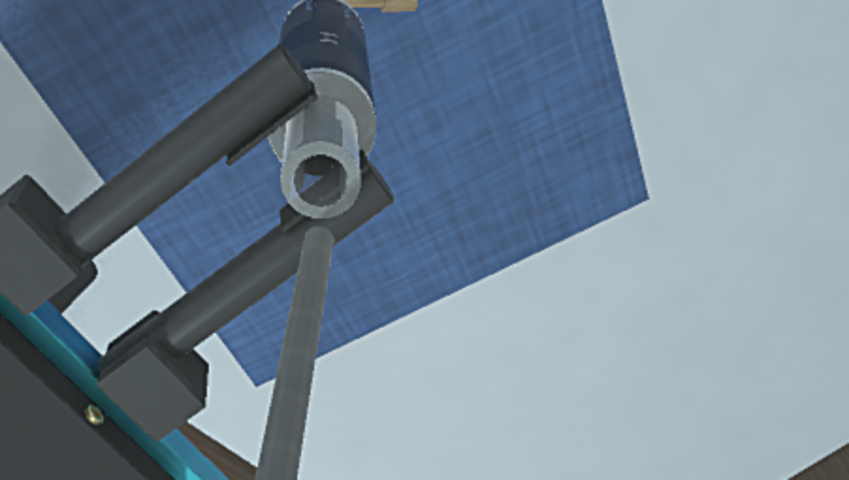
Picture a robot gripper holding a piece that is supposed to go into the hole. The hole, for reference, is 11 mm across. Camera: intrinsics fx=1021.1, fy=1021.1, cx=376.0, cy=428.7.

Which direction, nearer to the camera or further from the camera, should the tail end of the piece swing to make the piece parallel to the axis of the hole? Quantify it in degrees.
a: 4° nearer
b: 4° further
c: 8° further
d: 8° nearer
a
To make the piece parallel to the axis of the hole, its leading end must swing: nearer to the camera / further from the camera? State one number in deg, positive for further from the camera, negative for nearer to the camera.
4
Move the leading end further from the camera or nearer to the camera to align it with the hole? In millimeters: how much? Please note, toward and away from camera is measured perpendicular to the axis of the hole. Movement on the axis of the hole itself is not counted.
nearer, 12 mm
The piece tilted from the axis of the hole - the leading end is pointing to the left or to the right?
right
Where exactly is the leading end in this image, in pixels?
(319, 239)
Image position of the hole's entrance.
(320, 180)
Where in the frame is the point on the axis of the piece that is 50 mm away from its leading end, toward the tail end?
(295, 374)
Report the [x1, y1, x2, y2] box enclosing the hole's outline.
[293, 154, 347, 206]
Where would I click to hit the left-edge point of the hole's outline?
(293, 180)
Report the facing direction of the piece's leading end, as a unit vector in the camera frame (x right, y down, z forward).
[0.04, -0.60, 0.80]
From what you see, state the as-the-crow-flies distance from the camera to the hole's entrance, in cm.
21.4 cm
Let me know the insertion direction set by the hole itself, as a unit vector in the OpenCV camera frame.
[-0.04, -0.55, 0.83]
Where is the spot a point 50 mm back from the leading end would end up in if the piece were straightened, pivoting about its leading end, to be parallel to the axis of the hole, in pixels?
(317, 359)
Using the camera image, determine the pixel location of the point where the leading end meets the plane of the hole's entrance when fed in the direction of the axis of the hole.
(319, 237)
